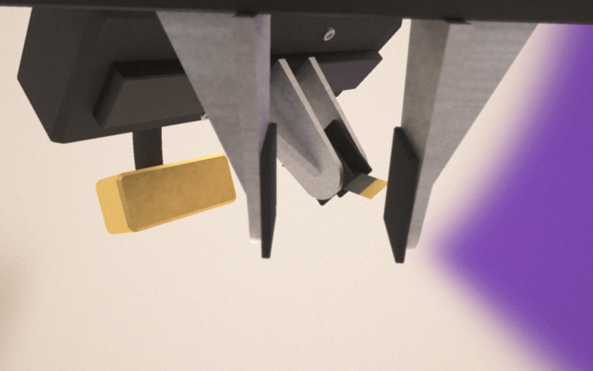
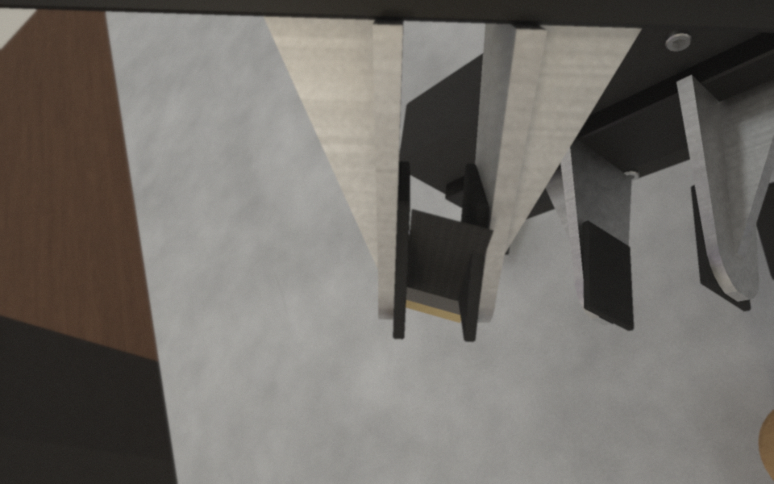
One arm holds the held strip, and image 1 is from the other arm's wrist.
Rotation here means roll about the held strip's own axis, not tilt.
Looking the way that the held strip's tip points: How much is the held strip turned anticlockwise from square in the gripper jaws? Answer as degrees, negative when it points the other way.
-14
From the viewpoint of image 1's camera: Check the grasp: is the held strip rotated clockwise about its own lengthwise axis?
no
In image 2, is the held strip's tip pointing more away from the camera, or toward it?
away
